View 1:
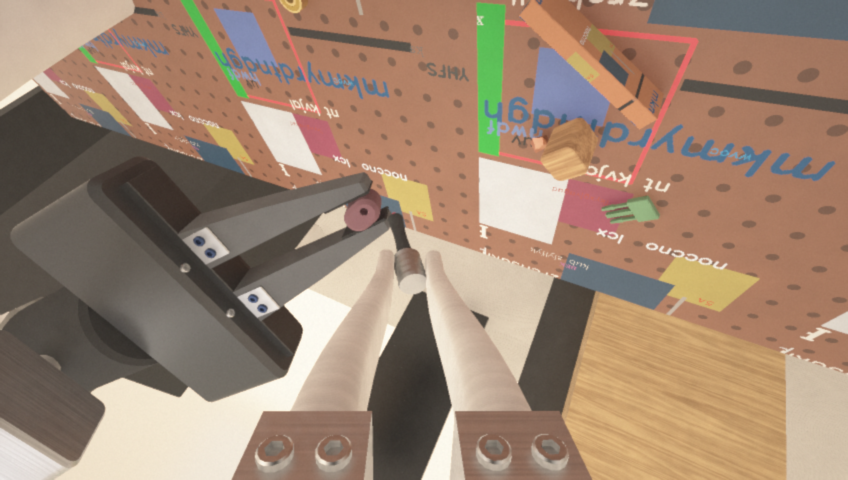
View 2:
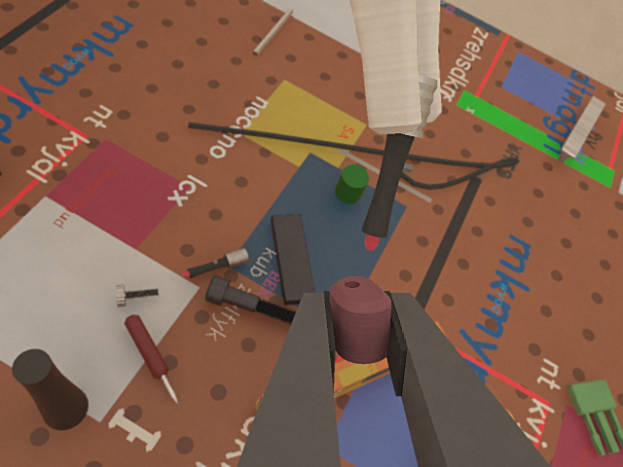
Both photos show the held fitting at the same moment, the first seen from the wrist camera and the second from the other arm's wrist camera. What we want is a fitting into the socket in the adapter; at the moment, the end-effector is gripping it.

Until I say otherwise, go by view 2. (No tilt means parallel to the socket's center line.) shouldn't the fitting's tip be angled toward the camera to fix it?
no
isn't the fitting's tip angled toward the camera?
yes
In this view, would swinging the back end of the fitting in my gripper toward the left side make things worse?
No
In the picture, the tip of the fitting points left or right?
left
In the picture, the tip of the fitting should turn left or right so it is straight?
right
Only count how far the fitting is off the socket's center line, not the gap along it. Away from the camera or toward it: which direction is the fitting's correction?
Toward the camera.
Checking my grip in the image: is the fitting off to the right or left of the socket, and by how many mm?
Right, 4.3 mm
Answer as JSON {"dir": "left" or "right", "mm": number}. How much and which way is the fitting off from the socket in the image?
{"dir": "right", "mm": 4.3}
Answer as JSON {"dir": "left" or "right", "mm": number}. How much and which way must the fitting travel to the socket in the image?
{"dir": "left", "mm": 4.3}
